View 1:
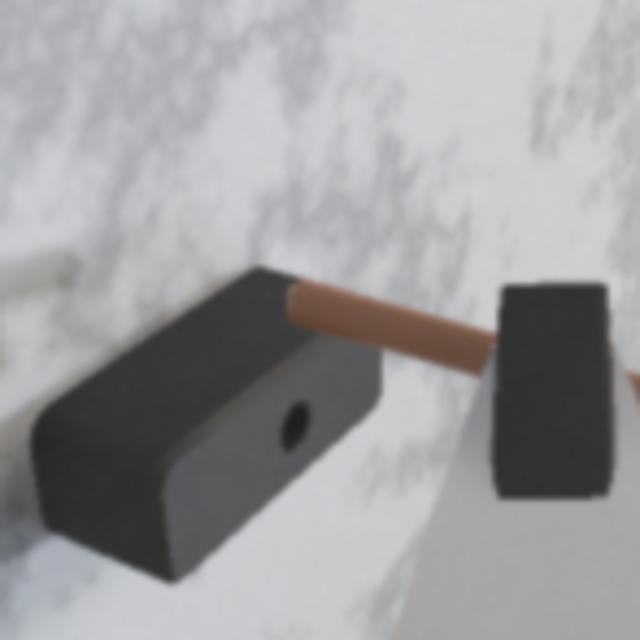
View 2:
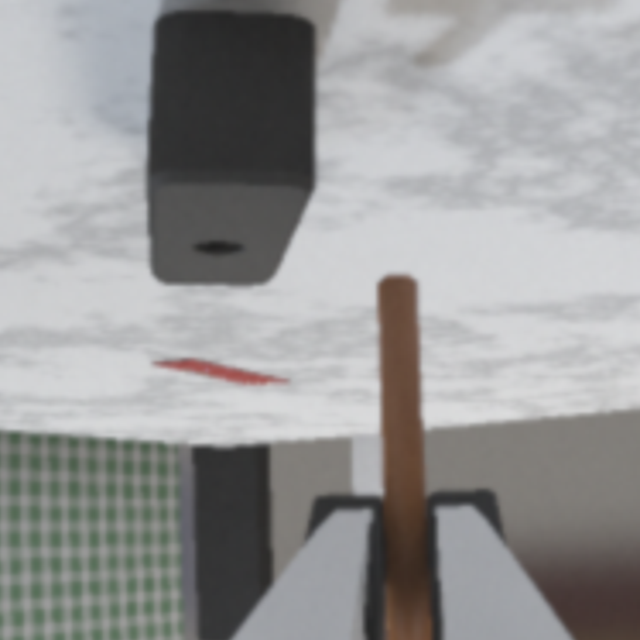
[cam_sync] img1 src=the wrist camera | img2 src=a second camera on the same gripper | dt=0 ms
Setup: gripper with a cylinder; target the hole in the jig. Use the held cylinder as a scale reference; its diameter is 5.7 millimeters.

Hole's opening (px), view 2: x=218, y=248
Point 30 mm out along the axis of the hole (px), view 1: x=492, y=493
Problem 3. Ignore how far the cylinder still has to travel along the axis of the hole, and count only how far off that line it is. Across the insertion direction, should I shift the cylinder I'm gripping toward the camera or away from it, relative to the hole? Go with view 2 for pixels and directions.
I should shift it away from the camera.
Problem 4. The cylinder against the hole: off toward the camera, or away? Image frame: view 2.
toward the camera
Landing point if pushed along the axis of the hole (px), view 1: x=262, y=289
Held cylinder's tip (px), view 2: x=397, y=276
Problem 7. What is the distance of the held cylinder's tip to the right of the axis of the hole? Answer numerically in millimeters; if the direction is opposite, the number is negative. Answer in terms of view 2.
24.4
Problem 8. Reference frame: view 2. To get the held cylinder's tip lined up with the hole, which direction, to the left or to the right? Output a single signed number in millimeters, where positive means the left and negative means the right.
24.4
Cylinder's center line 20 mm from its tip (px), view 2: x=402, y=425
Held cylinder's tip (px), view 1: x=295, y=299
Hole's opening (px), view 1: x=296, y=427
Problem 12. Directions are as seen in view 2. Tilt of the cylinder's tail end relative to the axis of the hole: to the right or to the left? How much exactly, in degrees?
0.0 deg
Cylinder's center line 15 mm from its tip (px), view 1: x=401, y=330
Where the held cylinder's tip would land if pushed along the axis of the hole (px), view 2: x=396, y=239
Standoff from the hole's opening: 5.1 mm
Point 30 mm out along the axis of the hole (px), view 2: x=219, y=468
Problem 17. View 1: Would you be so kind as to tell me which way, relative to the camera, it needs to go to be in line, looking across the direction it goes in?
Away from the camera
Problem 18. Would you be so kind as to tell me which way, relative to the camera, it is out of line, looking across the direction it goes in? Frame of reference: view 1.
Toward the camera
